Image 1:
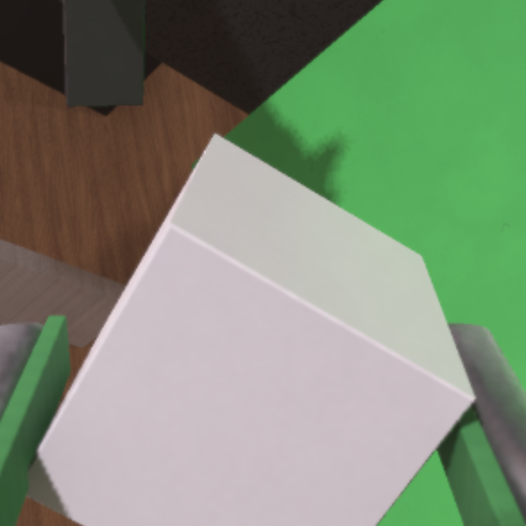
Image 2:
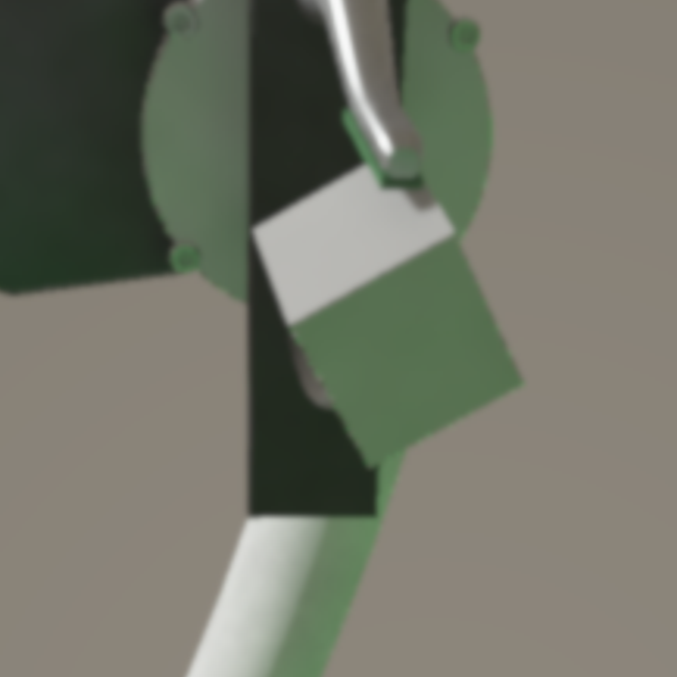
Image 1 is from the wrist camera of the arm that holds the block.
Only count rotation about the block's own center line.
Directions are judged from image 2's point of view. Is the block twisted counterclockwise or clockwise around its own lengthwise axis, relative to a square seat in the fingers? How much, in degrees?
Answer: 30° counterclockwise

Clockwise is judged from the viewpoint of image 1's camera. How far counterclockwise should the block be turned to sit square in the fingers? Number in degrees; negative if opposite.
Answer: +30

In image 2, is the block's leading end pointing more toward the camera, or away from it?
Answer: Toward
